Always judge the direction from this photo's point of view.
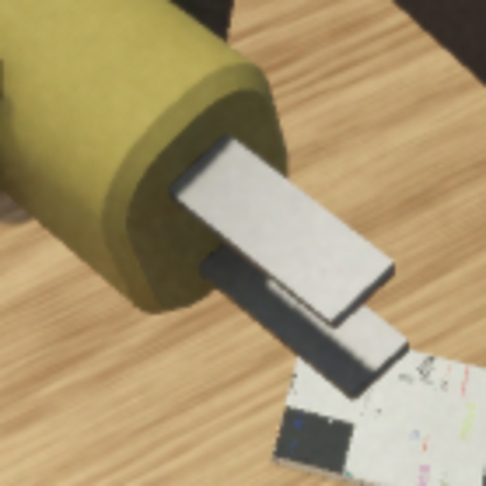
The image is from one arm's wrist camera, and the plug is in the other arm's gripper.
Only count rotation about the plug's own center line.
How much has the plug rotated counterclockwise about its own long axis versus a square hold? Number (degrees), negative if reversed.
25

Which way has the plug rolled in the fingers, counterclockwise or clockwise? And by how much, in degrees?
Counterclockwise, 25 degrees
